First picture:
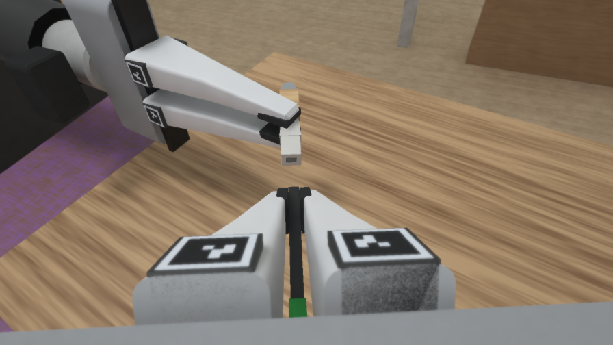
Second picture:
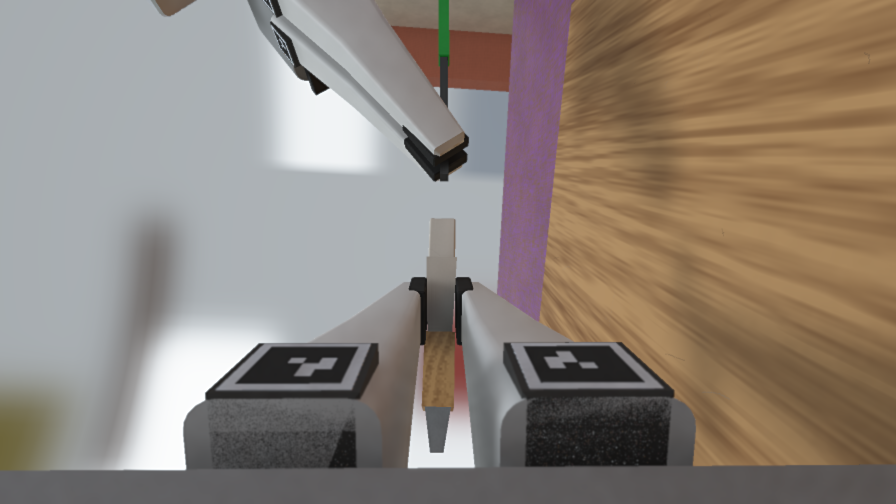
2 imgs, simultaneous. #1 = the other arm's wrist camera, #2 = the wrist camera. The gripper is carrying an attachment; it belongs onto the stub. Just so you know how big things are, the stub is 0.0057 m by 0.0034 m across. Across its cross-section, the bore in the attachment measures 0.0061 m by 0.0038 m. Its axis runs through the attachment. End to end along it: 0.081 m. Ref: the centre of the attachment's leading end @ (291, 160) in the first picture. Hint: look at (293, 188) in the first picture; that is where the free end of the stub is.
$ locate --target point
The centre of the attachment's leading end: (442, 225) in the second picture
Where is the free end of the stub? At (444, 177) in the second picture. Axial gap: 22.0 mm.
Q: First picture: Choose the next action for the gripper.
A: Shift the attachment 1 mm right and 1 mm farther from the camera. Then guide it straight on.
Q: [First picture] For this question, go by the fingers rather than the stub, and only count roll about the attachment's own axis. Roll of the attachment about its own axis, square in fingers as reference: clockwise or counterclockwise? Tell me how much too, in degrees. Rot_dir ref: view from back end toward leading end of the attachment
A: 0.0°
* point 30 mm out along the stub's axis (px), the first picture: (292, 151)
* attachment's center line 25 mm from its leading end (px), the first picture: (290, 132)
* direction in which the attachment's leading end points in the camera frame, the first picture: [0.06, 0.73, -0.68]
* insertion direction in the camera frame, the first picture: [0.05, 0.71, -0.70]
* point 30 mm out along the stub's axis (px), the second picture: (444, 245)
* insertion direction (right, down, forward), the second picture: [-0.01, -0.92, 0.40]
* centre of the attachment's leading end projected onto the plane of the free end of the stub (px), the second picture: (442, 176)
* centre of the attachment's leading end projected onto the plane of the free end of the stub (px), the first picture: (292, 187)
